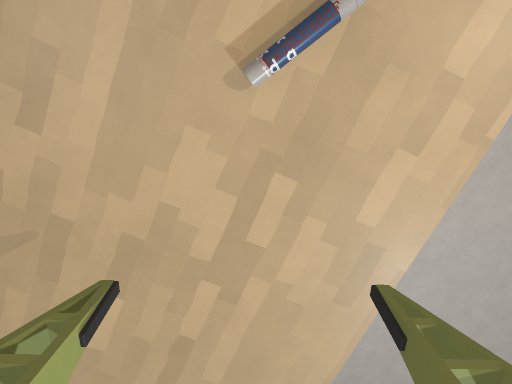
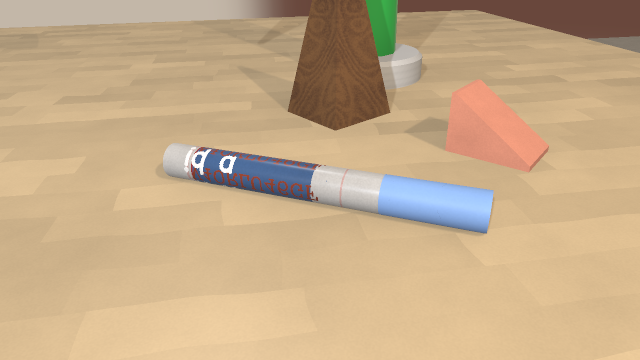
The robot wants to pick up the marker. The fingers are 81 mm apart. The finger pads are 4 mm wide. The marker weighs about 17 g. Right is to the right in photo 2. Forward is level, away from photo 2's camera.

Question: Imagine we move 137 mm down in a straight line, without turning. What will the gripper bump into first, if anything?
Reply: Nothing
